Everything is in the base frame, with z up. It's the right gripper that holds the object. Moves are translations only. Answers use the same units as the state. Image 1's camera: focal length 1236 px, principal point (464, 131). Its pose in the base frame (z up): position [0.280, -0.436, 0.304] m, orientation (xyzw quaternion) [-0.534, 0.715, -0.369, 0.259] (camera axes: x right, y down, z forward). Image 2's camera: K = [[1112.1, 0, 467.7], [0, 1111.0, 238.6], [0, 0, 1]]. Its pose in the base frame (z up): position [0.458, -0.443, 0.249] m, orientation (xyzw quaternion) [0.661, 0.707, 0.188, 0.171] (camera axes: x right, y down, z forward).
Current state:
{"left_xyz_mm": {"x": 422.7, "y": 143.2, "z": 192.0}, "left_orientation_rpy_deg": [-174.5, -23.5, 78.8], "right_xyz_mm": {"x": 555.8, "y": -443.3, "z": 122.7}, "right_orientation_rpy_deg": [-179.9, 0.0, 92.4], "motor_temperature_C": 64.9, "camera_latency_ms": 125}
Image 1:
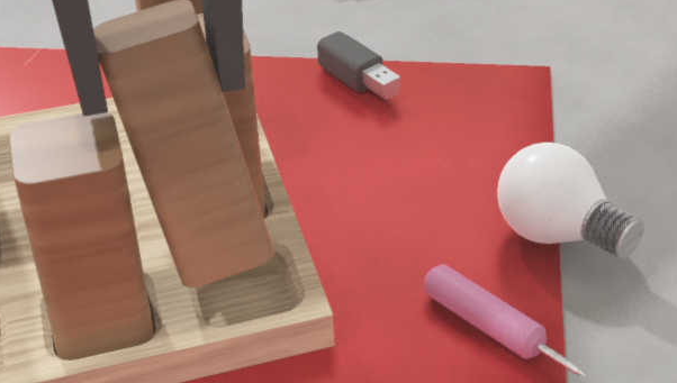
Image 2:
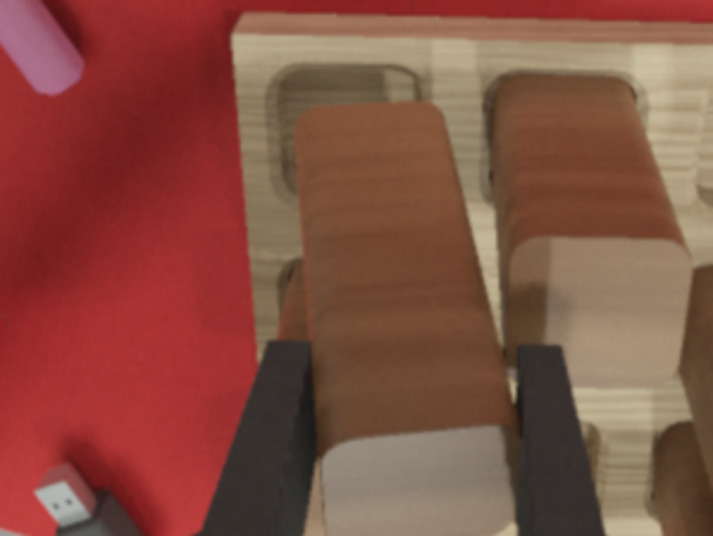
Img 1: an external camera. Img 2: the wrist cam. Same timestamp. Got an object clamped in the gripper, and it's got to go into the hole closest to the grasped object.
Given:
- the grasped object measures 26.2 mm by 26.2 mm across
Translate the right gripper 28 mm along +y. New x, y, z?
{"x": 555.8, "y": -415.3, "z": 122.7}
